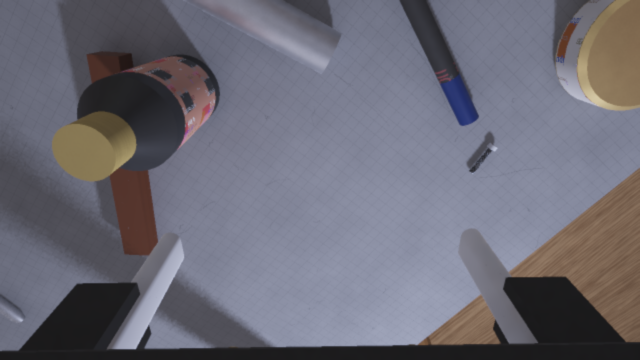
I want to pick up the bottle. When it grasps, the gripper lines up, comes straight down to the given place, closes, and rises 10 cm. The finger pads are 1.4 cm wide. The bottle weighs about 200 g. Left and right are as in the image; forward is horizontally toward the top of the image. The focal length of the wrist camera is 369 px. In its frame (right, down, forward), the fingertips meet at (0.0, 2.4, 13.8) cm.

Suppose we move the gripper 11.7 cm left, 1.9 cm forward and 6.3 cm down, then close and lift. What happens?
It's held firmly, and lifts cleanly.

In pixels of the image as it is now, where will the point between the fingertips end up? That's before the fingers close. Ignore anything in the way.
(88, 141)

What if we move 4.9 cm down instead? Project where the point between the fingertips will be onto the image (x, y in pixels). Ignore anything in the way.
(319, 186)

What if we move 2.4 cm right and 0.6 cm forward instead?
(385, 230)

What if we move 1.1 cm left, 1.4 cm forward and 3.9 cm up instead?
(280, 284)
